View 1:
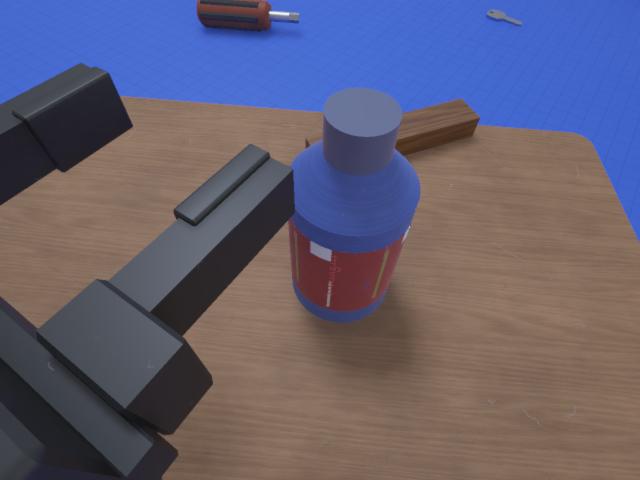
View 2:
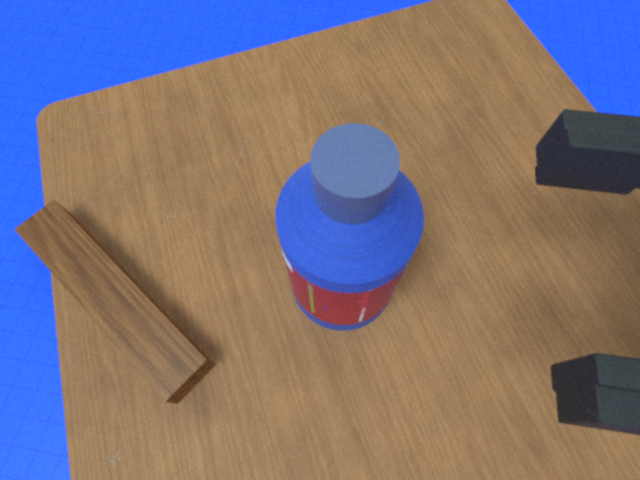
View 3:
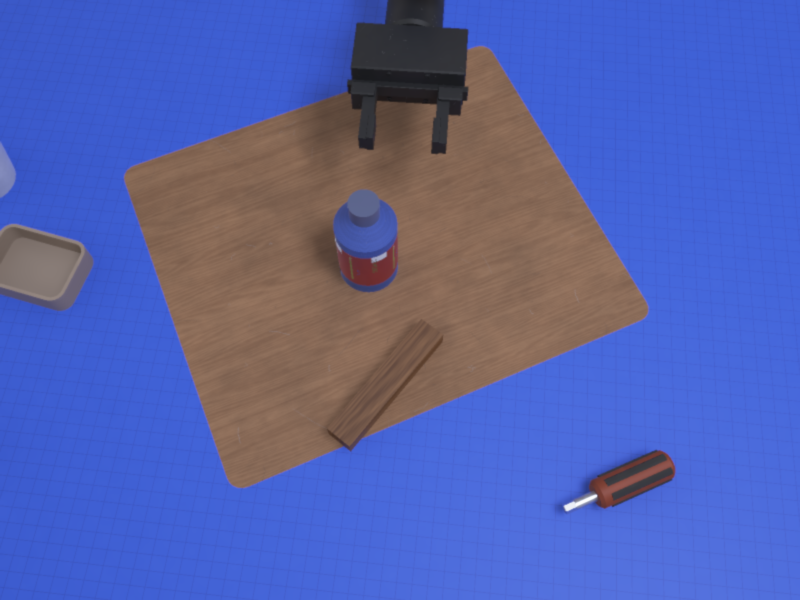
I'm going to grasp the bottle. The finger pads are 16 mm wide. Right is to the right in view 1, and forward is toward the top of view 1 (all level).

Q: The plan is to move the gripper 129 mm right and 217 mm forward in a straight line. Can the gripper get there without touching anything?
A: No.
